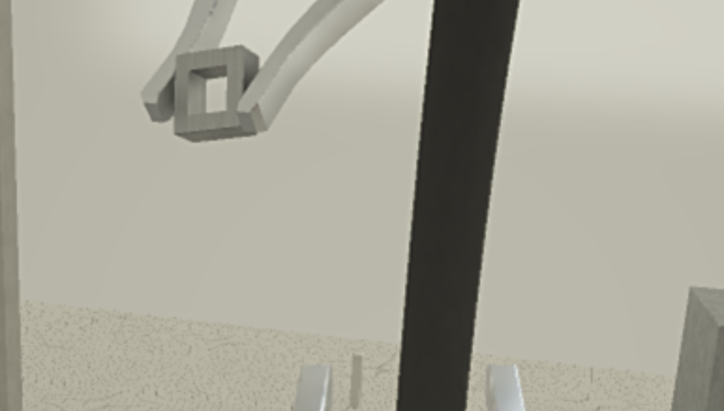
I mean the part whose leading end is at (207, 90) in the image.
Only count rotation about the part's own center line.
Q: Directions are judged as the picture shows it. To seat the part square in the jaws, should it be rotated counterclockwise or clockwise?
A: Clockwise
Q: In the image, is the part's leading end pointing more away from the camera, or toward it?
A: Toward
